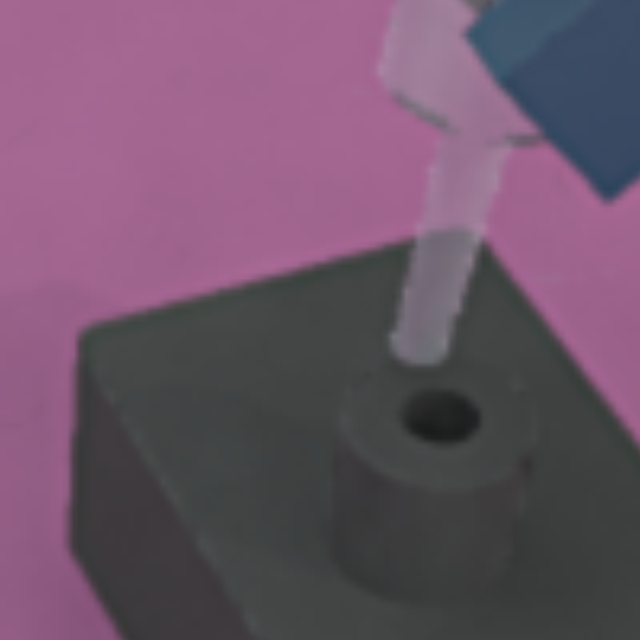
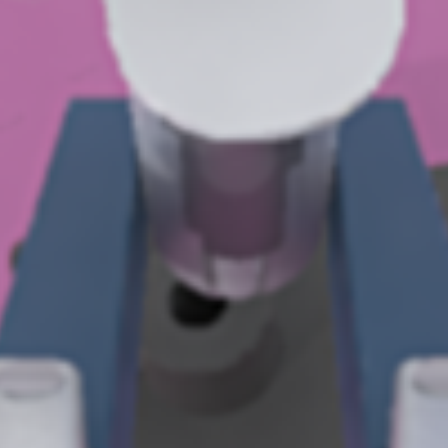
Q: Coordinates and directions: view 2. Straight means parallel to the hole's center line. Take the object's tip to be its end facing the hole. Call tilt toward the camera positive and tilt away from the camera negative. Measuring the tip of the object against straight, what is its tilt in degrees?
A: -9°
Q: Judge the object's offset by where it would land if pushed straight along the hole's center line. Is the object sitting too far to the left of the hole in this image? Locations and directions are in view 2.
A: No
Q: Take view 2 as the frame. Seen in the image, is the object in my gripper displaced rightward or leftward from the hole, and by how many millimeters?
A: Rightward, 4.4 mm
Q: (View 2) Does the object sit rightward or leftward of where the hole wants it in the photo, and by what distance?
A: Rightward, 4.4 mm
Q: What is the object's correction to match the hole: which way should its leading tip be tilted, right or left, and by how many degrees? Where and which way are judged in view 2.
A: Right, 3 degrees
